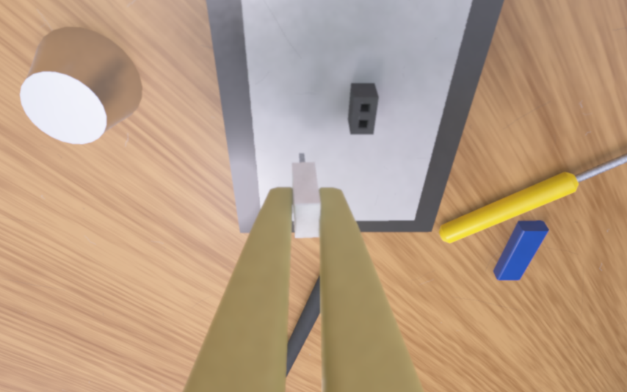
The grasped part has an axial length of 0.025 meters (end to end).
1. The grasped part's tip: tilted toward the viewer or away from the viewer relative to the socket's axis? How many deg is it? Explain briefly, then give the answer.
If it were straight, the grasped part would be seen about 36° from end-on
It's seen about 35° from end-on
Its rear end leans 36 - 35 = 1° toward the viewer, so its tip points away from the viewer
Answer: 1° away

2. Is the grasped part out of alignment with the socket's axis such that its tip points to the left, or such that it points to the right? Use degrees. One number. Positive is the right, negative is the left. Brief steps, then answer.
Tip at (301, 162)
20 mm back along its center line: (306, 208)
If it were straight, that would be at (302, 209)
The difference has a component of 4.1 px to the right
At about 3.96 px/mm, that's 4.1 / 3.96 = 1.0 mm
Its rear end leans asin(1.0 / 20) = 3° that way, so its tip points to the left
Answer: -3

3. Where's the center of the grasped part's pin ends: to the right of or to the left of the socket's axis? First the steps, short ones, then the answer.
Tip at (301, 162), socket at (364, 116)
Gap along the axis ≈ 7.2 mm
Pushed straight in, it lands at (301, 148)
Its miss has a component of 65.9 px to the left
Scale that way ≈ 3.44 px/mm
Offset = 65.9 / 3.44 = 19.2 mm
Answer: Left

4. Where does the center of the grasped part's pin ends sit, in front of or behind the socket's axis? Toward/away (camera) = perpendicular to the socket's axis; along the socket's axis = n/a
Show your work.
Tip at (301, 162), socket at (364, 116)
Gap along the axis ≈ 7.2 mm
Pushed straight in, it lands at (301, 148)
Its miss has a component of 23.6 px away from the viewer
Scale that way ≈ 2.94 px/mm
Offset = 23.6 / 2.94 = 8.0 mm
Answer: Behind

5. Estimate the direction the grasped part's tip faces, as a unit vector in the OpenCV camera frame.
[-0.06, -0.66, 0.75]
